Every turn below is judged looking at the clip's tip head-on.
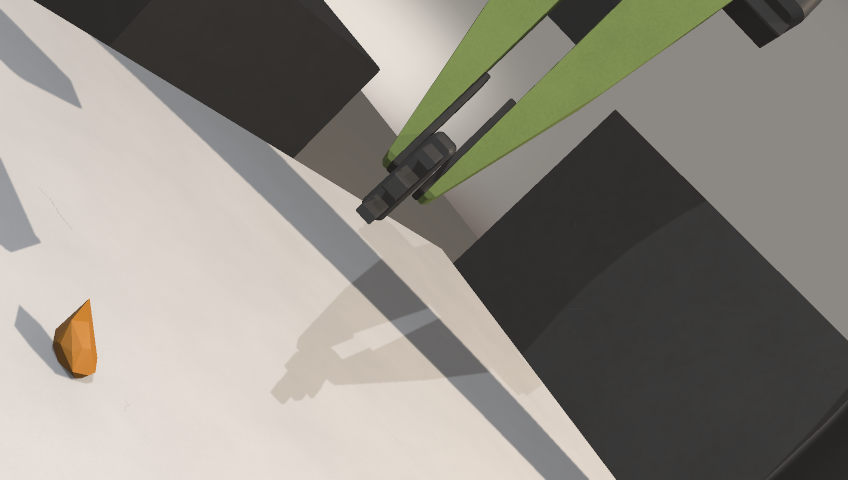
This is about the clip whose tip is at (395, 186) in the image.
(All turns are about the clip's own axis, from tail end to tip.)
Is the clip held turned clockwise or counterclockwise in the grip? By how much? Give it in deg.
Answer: Clockwise, 2°
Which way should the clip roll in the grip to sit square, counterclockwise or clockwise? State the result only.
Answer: Counterclockwise
